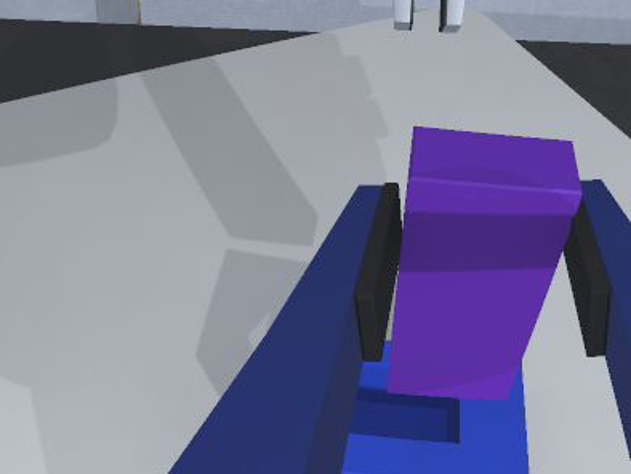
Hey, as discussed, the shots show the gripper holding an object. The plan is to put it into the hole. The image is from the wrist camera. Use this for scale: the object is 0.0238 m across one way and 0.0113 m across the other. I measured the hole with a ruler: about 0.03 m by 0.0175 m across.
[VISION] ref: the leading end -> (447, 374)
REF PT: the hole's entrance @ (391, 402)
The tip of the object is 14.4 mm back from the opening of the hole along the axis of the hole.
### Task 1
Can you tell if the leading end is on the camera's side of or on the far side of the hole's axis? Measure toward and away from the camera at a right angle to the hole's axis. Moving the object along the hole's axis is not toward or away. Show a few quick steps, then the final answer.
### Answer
Leading end at (447, 374), hole at (391, 402)
Gap along the axis ≈ 14.4 mm
Pushed straight in, it lands at (437, 404)
Its miss has a component of 9.9 px away from the camera
Scale that way ≈ 3.87 px/mm
Offset = 9.9 / 3.87 = 2.6 mm
=> Far side
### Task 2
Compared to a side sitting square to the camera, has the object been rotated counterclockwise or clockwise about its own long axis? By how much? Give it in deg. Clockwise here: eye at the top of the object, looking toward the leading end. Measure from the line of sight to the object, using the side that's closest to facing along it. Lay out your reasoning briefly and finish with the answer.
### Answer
Across its leading end, its midline runs from (388, 369) to (504, 377)
Square to the camera, that would run from (390, 360) to (504, 386)
So it's rolled about 11° counterclockwise
=> Counterclockwise, 11°
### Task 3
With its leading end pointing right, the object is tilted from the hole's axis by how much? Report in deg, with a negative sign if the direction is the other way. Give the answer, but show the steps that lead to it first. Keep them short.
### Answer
Leading end at (447, 374)
50 mm back along its center line: (483, 214)
If it were straight, that would be at (496, 216)
The difference has a component of 13.0 px left
At about 6.58 px/mm, that's 13.0 / 6.58 = 2.0 mm
Its top leans asin(2.0 / 50) = 2° that way, so its leading end points right
=> 2
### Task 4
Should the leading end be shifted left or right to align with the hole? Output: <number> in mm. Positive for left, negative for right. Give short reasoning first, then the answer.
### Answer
Leading end at (447, 374), hole at (391, 402)
Gap along the axis ≈ 14.4 mm
Pushed straight in, it lands at (437, 404)
Its miss has a component of 45.1 px right
Scale that way ≈ 4.58 px/mm
Offset = 45.1 / 4.58 = 9.8 mm
=> 9.8
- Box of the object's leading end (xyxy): [387, 346, 505, 400]
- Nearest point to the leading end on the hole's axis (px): (397, 372)
